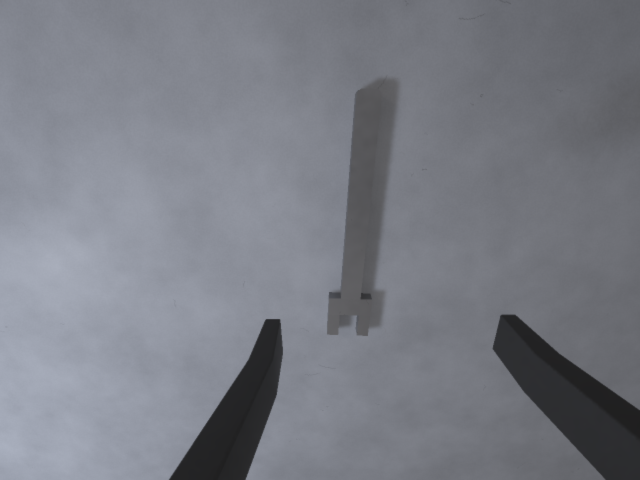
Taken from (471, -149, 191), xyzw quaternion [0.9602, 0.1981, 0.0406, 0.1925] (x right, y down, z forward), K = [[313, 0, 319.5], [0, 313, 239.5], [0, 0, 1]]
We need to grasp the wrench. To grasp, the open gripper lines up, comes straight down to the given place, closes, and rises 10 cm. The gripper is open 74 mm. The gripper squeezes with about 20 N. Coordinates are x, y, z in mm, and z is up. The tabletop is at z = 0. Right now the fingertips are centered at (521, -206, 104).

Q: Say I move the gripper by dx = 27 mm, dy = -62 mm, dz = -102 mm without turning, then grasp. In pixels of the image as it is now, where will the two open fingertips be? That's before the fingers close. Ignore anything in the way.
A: (302, 317) and (404, 315)

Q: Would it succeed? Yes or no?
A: Yes
